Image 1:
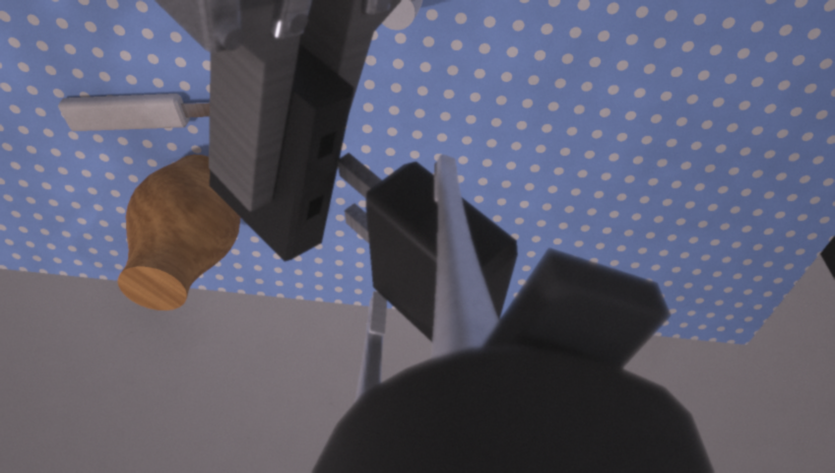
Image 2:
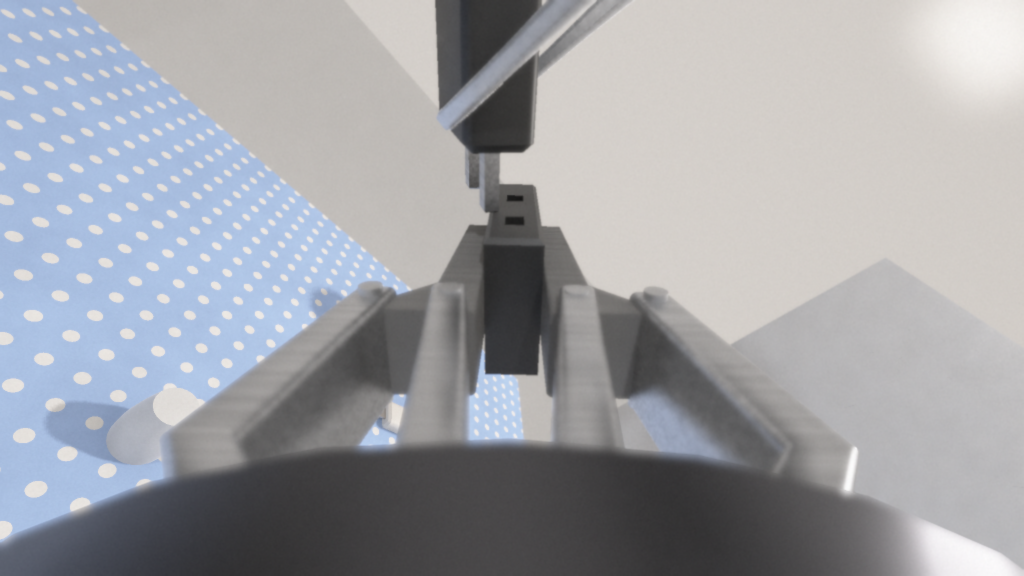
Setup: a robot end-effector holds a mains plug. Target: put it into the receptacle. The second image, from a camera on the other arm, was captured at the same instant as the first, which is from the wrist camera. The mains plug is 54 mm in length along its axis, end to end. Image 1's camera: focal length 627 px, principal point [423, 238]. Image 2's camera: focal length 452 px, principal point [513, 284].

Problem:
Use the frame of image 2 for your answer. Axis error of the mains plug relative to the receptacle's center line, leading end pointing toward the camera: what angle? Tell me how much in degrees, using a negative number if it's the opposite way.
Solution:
-3
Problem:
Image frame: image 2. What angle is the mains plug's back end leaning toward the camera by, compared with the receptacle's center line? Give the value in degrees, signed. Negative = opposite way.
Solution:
3
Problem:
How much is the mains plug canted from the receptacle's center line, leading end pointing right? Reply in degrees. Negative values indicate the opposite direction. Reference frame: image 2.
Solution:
-1
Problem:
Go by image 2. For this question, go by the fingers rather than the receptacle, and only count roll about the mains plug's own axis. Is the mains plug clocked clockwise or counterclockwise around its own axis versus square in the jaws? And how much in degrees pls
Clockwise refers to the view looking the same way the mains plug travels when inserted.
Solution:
counterclockwise, 27°
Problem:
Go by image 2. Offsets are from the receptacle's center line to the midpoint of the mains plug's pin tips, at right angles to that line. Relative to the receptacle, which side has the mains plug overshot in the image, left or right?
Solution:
Left
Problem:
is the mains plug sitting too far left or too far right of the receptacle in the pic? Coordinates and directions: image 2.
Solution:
too far left
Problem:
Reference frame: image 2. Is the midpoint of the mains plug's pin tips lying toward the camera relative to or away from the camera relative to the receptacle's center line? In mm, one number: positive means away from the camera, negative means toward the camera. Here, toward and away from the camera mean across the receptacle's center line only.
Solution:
8.8
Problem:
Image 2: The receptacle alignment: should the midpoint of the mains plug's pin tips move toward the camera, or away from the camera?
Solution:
toward
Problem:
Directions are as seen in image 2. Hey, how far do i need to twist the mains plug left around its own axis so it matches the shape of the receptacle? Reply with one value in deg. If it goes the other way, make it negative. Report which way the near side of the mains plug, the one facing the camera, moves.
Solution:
16
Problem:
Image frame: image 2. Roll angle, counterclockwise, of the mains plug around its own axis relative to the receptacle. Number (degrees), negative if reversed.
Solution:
16
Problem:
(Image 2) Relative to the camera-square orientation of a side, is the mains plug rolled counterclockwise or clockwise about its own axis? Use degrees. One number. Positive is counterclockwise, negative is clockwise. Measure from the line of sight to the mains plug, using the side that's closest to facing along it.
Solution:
12
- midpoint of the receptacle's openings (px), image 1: [320, 178]
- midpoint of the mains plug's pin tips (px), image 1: [346, 189]
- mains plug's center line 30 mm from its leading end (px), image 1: [421, 254]
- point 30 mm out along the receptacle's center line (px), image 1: [400, 250]
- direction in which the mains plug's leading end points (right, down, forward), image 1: [-0.70, -0.60, 0.38]
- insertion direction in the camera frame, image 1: [-0.71, -0.62, 0.33]
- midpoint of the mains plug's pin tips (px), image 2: [480, 197]
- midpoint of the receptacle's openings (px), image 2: [514, 208]
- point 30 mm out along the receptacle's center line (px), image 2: [517, 91]
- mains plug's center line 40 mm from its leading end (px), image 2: [481, 43]
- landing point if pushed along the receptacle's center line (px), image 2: [480, 199]
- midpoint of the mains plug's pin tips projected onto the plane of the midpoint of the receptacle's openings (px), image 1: [344, 187]
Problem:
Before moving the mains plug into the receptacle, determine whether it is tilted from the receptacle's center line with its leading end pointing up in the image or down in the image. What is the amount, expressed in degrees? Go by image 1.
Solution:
down, 1°
